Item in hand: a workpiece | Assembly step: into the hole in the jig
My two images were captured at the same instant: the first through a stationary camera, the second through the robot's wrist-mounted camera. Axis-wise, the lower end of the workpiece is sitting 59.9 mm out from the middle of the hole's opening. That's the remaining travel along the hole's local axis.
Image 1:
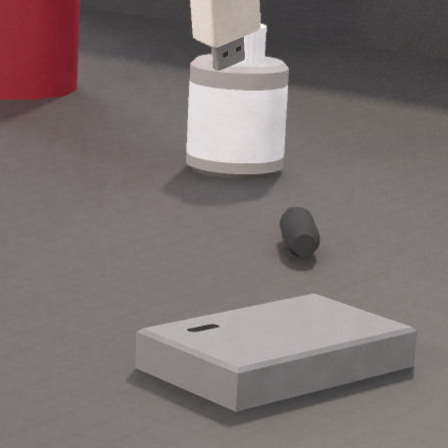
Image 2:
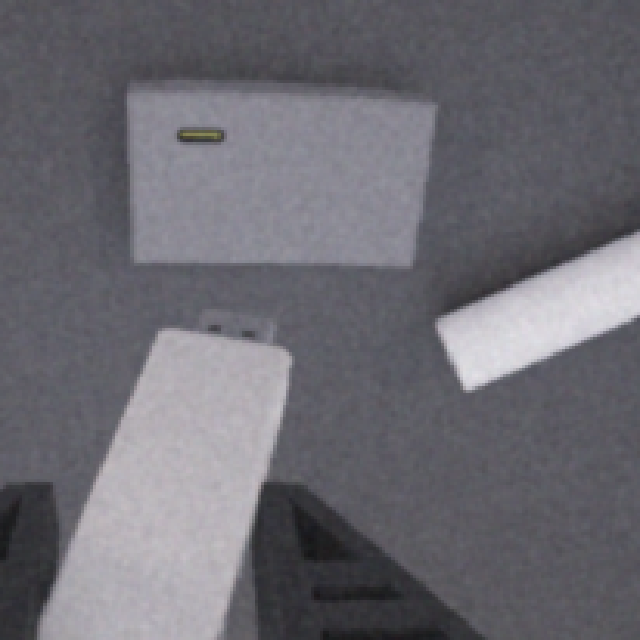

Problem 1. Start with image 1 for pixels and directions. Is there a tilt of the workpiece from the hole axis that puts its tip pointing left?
No
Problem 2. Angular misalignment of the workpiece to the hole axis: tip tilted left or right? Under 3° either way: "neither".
Right
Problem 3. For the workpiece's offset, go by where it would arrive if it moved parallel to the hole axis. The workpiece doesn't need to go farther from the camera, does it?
Yes, it does.
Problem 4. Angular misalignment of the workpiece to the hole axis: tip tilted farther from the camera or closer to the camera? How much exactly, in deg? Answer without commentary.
Farther, 18°
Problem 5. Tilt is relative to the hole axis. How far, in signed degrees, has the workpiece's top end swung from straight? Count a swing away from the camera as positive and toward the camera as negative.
-18°
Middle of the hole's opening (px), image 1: (203, 328)
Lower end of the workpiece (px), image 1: (229, 63)
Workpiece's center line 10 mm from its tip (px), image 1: (226, 21)
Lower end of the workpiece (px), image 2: (238, 320)
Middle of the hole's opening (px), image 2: (200, 136)
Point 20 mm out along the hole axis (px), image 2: (207, 173)
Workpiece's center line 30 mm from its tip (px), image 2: (165, 541)
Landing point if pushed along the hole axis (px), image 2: (206, 152)
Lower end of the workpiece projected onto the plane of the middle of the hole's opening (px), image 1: (215, 330)
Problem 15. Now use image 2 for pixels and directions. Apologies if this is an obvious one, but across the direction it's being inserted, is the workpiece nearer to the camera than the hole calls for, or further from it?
further
